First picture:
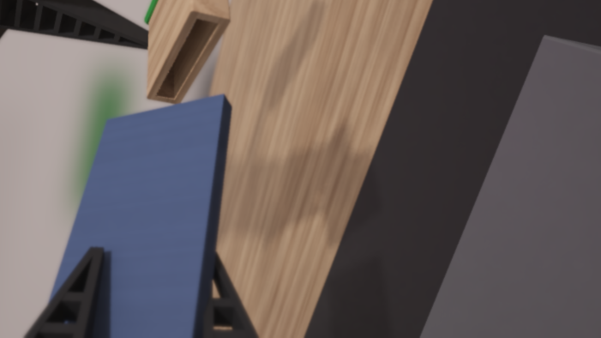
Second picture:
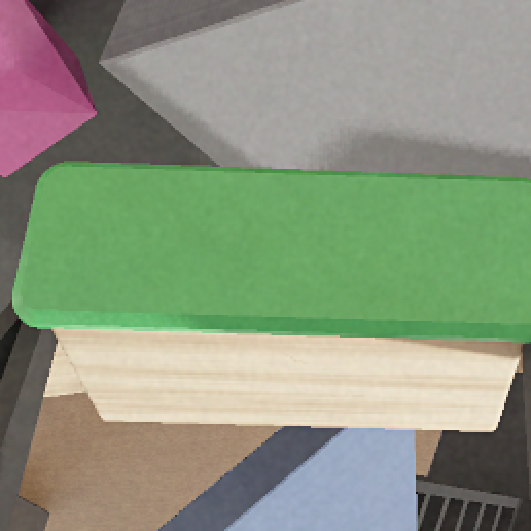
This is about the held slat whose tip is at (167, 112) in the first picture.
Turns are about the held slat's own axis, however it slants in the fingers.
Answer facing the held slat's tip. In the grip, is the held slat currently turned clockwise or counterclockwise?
Clockwise

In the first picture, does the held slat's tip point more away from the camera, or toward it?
Away
